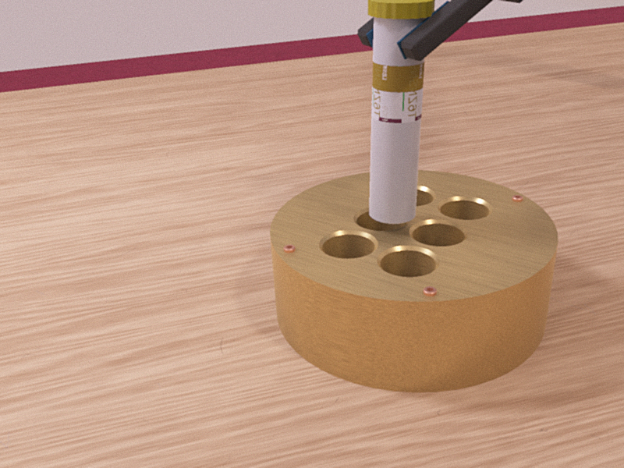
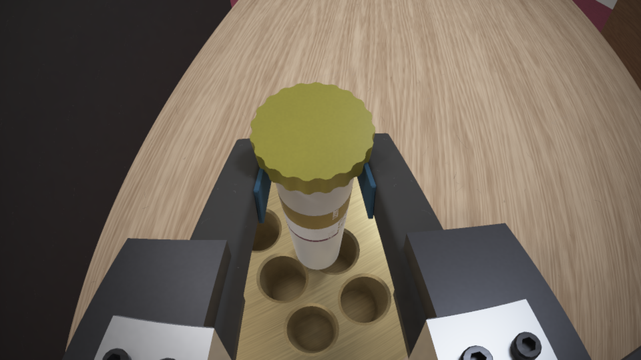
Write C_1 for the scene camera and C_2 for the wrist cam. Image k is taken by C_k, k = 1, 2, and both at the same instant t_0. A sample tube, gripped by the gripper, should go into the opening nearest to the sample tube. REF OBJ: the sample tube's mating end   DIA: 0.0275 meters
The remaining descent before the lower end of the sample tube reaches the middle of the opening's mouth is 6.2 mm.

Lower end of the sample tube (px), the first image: (392, 215)
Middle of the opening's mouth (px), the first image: (381, 218)
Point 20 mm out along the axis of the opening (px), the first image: (381, 188)
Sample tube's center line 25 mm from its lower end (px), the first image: (393, 175)
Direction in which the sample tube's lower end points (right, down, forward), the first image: [0.02, 0.90, 0.44]
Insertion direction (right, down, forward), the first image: [0.04, 0.88, 0.47]
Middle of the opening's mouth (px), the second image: (334, 249)
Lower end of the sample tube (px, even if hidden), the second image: (317, 248)
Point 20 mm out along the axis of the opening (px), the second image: (335, 239)
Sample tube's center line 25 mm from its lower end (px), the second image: (316, 236)
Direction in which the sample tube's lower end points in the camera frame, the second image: [0.02, 0.48, 0.88]
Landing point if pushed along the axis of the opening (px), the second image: (317, 251)
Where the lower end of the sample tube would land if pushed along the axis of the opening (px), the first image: (392, 224)
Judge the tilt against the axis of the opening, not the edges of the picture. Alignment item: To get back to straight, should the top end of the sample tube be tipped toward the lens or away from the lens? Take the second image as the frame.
The top end should be tipped 2° away from the lens.
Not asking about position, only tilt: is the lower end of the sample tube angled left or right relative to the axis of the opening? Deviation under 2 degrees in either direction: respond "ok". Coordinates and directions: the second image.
ok
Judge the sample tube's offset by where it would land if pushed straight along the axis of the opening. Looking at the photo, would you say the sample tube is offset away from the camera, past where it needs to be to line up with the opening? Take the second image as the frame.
No
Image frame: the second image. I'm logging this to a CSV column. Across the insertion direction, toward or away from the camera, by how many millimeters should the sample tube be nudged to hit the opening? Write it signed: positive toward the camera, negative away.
-1.4
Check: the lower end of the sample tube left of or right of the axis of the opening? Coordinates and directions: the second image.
Left
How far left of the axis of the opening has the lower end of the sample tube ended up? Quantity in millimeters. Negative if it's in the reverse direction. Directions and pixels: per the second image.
10.6
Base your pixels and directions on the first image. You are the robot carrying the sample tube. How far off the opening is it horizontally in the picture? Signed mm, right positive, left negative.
+6.6 mm
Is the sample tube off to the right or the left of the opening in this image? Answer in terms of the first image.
The right
